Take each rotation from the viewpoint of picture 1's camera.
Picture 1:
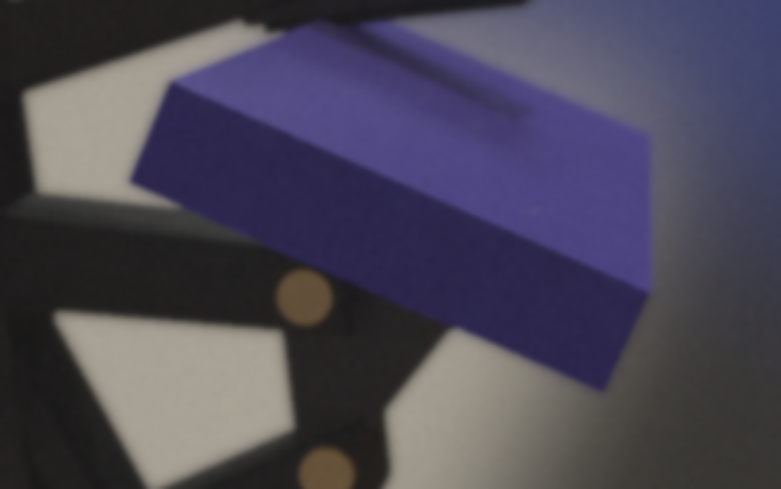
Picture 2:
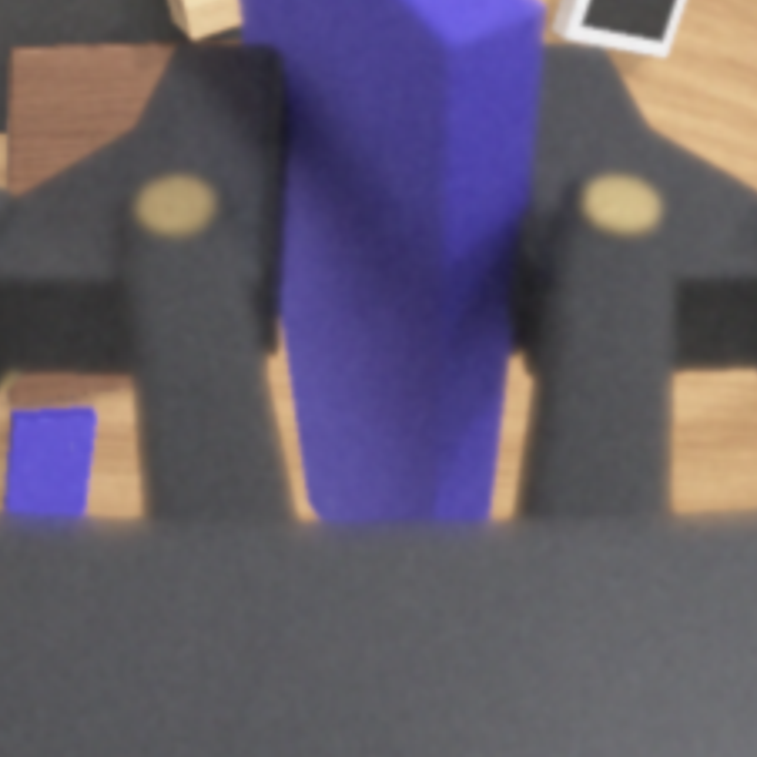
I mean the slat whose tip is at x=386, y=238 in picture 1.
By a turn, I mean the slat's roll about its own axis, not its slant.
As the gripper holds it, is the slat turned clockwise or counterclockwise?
Clockwise
